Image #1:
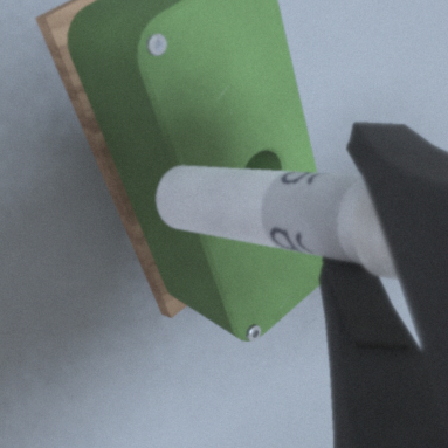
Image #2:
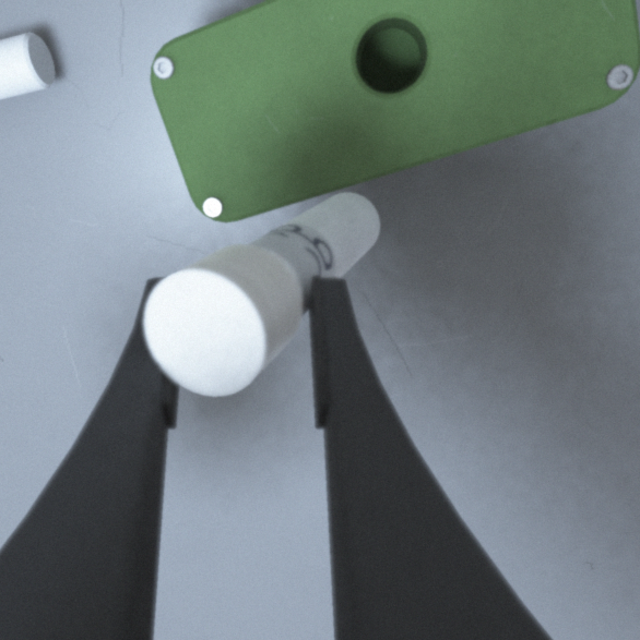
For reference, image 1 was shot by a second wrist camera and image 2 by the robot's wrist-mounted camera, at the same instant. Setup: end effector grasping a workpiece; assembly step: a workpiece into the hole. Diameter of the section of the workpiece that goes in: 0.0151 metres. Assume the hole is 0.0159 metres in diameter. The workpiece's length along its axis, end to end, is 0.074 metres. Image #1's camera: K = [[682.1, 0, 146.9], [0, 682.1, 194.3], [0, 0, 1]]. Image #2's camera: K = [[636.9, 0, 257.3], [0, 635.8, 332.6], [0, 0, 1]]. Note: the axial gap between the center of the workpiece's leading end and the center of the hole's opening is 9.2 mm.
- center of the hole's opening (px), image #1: [264, 178]
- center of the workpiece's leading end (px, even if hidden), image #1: [180, 197]
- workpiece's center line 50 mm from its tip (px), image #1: [344, 217]
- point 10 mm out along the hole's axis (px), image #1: [290, 188]
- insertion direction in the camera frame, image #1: [-0.57, -0.27, 0.77]
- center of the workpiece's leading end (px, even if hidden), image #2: [349, 224]
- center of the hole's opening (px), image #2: [391, 56]
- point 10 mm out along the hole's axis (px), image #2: [391, 54]
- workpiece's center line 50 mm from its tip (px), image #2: [270, 284]
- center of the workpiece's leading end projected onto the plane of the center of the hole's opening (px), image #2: [351, 216]
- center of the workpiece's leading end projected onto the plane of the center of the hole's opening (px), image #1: [157, 187]
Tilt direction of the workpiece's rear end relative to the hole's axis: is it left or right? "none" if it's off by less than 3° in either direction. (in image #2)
left
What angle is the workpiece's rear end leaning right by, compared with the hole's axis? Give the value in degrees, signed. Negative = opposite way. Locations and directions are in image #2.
-12
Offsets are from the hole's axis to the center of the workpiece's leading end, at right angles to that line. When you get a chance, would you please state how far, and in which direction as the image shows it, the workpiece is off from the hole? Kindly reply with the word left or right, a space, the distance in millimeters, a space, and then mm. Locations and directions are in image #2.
left 7.0 mm
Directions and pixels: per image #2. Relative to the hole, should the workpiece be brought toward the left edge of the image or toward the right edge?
It should be brought toward the right edge.
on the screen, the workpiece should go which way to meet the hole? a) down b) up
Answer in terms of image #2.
b
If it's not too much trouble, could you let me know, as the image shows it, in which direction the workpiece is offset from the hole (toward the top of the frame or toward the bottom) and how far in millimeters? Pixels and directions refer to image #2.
Toward the bottom of the frame, 36.4 mm
